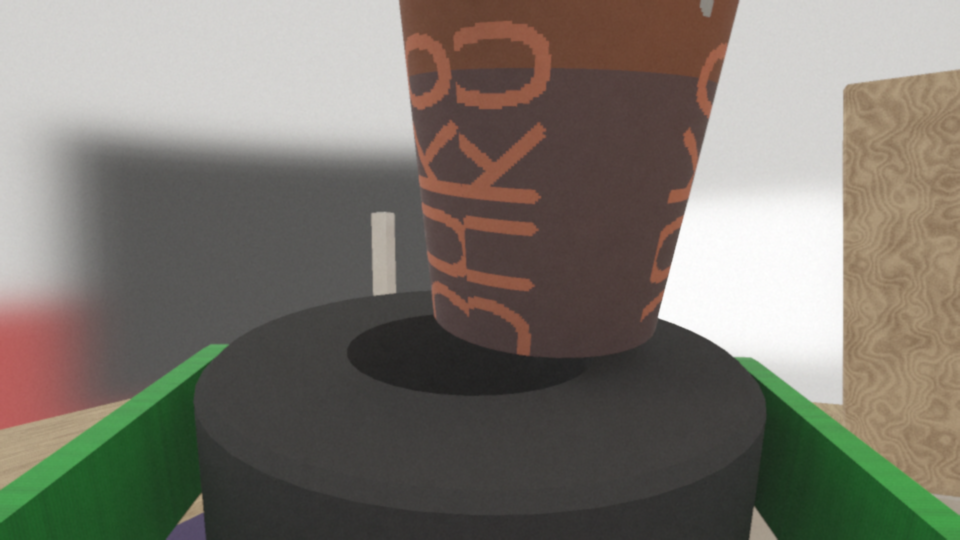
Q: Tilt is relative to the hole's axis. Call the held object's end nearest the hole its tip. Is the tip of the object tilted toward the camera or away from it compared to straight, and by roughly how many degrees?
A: Away from the camera, 4°
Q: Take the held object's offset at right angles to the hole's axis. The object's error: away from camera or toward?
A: Away from the camera.
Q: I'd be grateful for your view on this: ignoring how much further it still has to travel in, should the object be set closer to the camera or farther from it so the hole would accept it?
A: closer
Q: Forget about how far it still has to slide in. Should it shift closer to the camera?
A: Yes
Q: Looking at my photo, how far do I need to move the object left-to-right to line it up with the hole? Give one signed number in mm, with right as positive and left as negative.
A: -13.3 mm
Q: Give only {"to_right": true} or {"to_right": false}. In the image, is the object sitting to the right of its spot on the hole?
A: {"to_right": true}
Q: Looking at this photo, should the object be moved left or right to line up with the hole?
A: It should be moved left.
